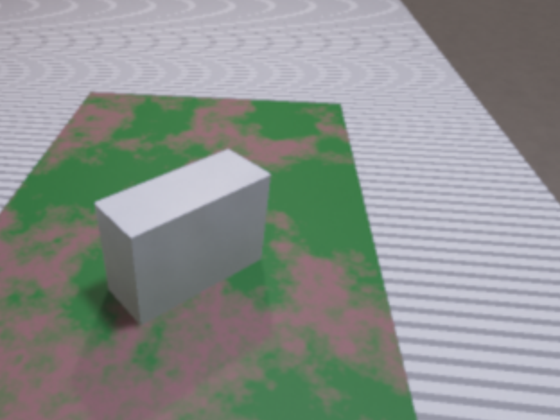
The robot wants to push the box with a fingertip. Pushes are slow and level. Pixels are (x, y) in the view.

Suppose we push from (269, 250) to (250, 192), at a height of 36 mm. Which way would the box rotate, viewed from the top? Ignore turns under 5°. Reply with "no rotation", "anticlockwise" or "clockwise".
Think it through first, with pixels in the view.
In the view, it goes mostly up.
The center of mass is at (186, 233). Projected to the push's height, it's at (186, 213).
The push's line passes right of the center of mass.
Pushing up, right of the center of mass, turns it counterclockwise.
Answer: anticlockwise
